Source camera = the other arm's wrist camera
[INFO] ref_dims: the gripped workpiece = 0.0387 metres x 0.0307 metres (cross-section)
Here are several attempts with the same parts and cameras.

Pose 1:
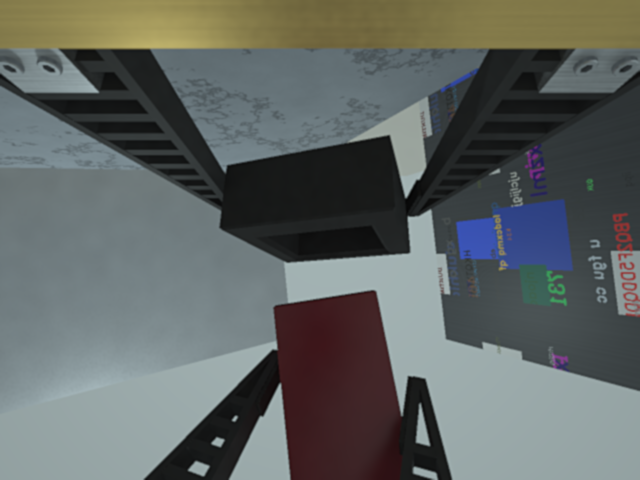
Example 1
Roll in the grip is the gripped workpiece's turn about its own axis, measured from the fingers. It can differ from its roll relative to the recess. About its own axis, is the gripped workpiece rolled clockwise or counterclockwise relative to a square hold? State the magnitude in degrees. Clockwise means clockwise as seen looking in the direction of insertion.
clockwise, 20°
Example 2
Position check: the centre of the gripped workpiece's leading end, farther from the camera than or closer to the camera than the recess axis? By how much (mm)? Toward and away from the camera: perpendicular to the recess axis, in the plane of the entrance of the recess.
closer, 4.4 mm
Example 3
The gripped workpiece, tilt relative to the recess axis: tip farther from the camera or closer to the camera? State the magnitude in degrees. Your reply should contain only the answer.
0°
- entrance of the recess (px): x=328, y=245

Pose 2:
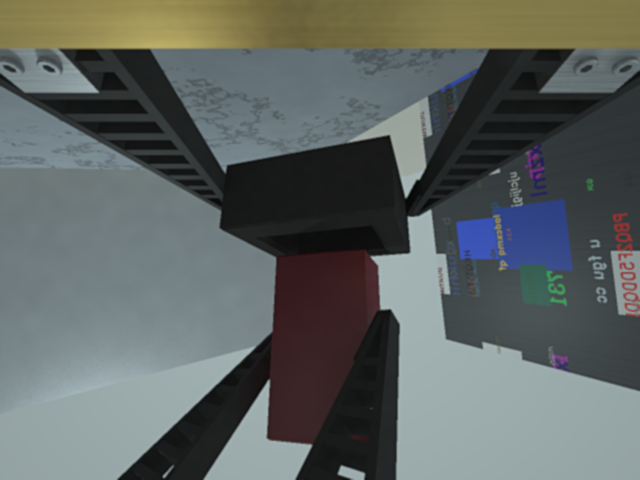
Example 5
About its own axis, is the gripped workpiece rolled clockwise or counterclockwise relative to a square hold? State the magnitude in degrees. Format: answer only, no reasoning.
clockwise, 24°
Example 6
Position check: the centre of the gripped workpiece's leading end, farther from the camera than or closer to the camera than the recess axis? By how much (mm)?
farther, 2.7 mm
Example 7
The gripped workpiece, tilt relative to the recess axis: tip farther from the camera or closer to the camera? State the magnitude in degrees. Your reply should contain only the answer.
0°
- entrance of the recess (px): x=328, y=245

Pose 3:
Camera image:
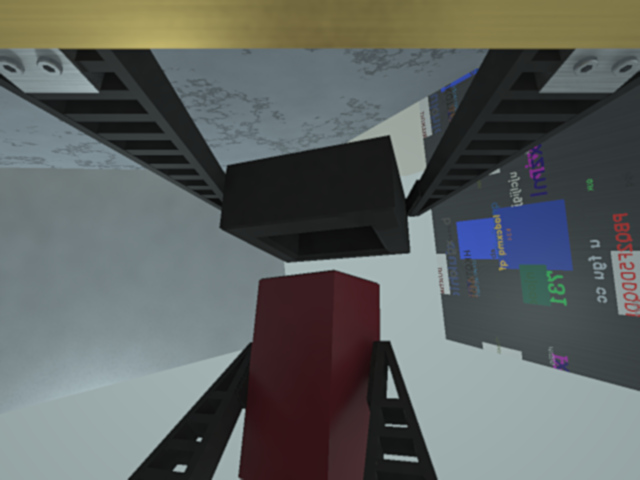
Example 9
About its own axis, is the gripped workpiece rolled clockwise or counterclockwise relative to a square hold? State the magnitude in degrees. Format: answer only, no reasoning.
counterclockwise, 20°
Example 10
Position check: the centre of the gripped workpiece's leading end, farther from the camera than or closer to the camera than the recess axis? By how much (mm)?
closer, 9.5 mm
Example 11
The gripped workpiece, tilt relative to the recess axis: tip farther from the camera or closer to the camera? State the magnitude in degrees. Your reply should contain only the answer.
0°
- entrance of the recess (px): x=328, y=245

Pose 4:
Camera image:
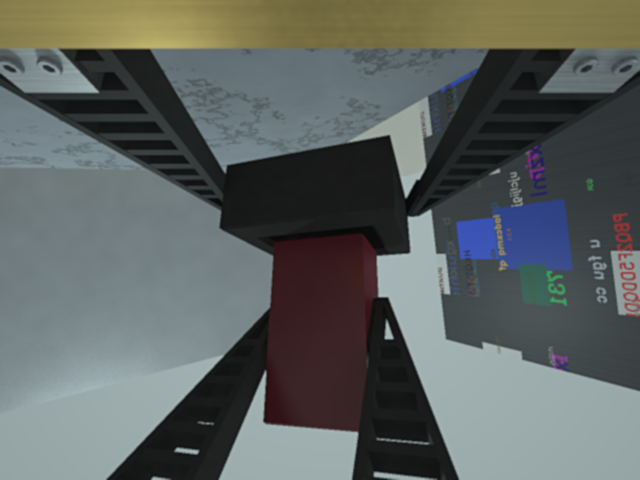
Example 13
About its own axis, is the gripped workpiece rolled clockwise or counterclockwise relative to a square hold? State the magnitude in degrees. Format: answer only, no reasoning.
0°
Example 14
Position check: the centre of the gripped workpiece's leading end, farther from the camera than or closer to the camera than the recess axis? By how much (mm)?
0.0 mm
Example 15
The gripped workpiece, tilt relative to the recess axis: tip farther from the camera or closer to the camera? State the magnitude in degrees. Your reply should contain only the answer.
0°
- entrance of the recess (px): x=328, y=245

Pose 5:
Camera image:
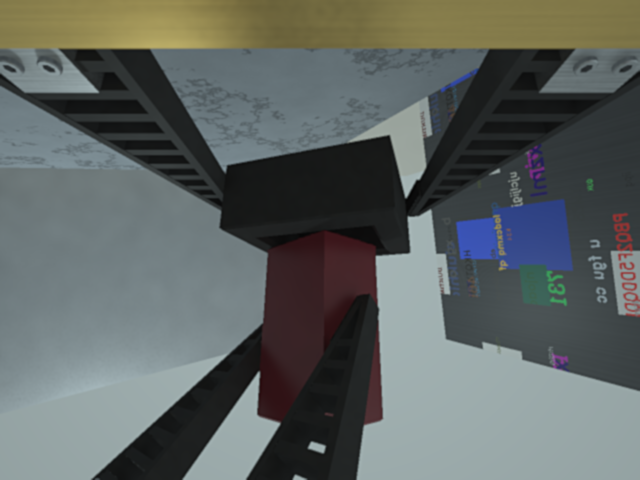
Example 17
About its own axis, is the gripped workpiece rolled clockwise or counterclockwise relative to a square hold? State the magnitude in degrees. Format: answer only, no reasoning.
counterclockwise, 3°
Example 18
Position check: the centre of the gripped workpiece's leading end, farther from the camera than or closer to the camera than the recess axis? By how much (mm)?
farther, 0.2 mm
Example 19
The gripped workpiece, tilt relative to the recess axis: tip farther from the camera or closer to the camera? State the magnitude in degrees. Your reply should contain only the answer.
0°
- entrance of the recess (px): x=328, y=245

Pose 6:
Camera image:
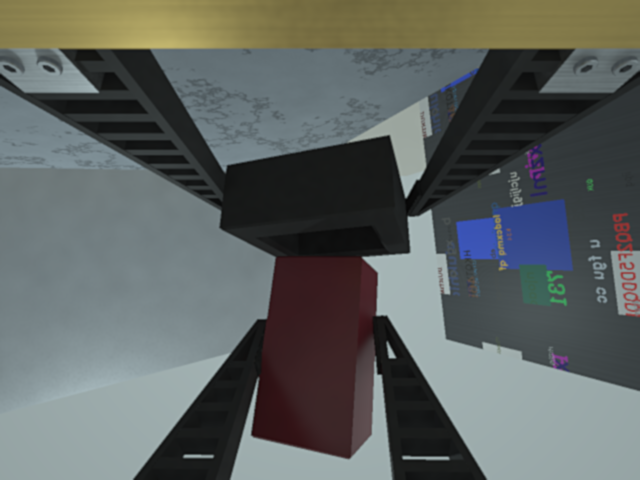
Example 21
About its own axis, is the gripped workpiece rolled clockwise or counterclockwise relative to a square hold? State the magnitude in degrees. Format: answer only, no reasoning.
counterclockwise, 14°
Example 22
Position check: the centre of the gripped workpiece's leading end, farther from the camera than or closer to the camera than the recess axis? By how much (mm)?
farther, 3.1 mm
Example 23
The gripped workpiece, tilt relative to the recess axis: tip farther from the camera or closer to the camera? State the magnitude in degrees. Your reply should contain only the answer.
closer, 1°
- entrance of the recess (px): x=328, y=245
